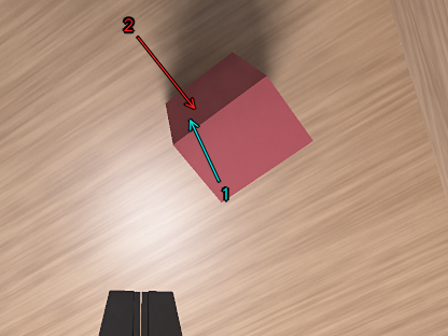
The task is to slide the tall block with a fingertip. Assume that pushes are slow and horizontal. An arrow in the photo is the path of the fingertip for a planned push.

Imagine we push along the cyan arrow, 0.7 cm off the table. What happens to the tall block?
It slides, and turns clockwise by about 40° (seen from above).
